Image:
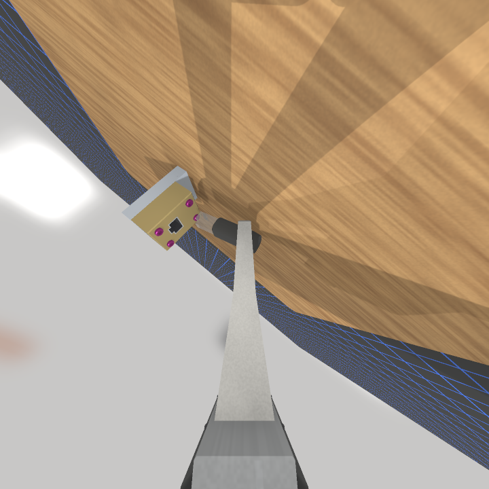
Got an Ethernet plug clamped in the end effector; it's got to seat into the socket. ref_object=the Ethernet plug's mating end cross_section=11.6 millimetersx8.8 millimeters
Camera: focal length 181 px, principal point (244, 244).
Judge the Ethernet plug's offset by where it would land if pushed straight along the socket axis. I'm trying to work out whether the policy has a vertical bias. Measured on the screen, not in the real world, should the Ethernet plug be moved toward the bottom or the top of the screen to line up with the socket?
Bottom
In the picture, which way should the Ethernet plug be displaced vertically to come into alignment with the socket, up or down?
Down
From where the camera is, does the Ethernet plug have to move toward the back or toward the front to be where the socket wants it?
front
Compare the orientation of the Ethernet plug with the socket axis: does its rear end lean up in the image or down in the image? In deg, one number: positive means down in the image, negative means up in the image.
-10
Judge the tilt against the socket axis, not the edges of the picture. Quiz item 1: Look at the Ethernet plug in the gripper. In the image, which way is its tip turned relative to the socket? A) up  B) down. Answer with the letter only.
B
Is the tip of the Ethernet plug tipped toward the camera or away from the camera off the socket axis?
Away
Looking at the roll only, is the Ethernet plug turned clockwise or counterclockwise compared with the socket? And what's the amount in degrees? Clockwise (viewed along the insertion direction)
Clockwise, 2°
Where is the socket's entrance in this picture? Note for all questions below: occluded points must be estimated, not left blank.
(176, 225)
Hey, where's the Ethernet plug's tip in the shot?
(200, 219)
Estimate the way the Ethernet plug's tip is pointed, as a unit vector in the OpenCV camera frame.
[-0.87, -0.39, 0.31]
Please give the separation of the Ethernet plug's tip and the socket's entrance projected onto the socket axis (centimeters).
1.0 cm
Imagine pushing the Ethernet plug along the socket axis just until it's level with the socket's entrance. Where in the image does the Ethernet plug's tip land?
(190, 212)
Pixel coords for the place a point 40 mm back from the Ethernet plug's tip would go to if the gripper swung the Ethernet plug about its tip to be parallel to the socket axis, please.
(244, 250)
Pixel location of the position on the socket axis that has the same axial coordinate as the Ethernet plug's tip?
(186, 233)
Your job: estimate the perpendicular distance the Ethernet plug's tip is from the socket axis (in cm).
1.4 cm
